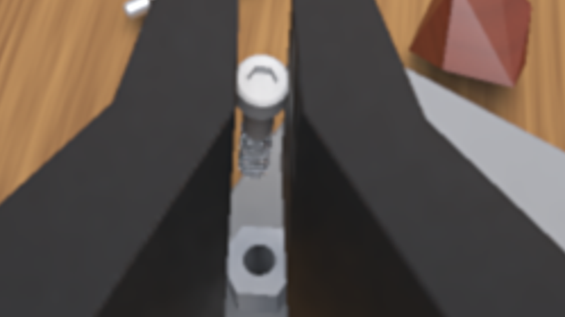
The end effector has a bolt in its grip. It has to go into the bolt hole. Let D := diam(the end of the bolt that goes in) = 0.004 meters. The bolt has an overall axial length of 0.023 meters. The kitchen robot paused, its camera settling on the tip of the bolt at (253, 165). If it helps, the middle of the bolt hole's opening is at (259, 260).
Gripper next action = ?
Tilt the bolt's top 4° left and 7° farther from the camera, pivoting on its bottom. Move the bolt 3 mm closer to the camera. Then push it straight in.
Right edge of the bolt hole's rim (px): (275, 258)
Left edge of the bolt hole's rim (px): (242, 261)
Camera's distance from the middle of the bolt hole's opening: 16.7 cm
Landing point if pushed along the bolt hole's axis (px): (258, 235)
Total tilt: 8°
